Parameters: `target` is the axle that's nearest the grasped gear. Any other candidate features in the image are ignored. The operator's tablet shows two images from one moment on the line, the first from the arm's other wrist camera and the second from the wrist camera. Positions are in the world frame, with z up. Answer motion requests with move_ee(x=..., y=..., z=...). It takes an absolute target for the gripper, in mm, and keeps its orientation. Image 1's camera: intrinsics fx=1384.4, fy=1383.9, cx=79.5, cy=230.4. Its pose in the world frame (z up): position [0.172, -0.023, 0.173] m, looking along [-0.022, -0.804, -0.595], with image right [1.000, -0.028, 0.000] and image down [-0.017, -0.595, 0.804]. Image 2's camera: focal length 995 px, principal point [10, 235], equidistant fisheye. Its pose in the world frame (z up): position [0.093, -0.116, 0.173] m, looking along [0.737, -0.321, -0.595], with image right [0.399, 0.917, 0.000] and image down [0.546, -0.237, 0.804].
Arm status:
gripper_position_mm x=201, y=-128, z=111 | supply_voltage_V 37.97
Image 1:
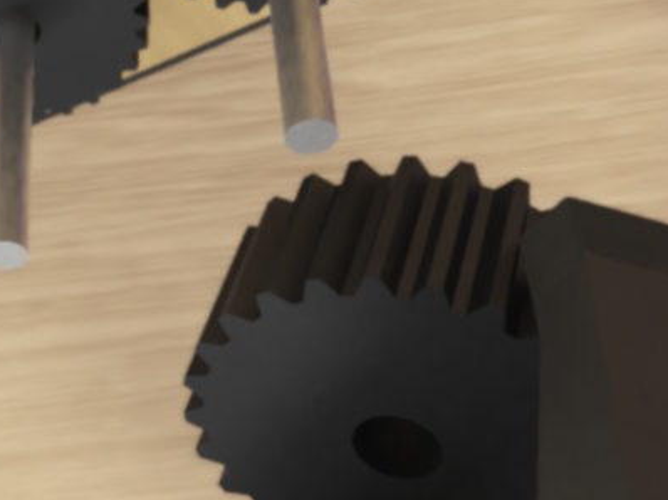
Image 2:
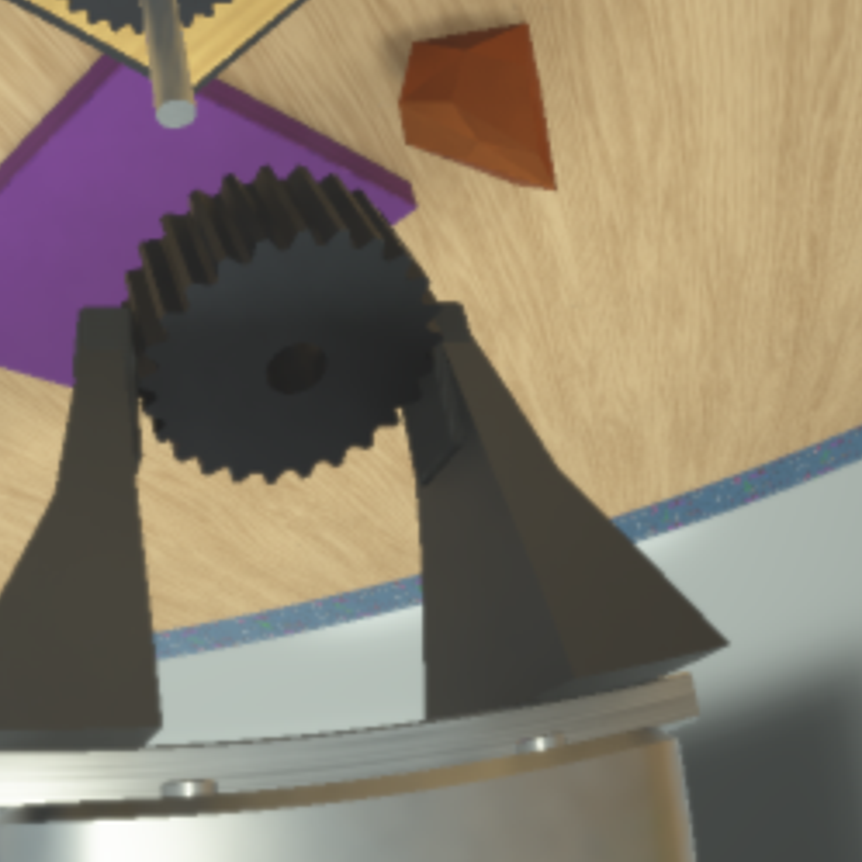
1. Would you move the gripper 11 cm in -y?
move_ee(x=201, y=-238, z=111)

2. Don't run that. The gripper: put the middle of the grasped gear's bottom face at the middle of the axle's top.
move_ee(x=194, y=-135, z=84)
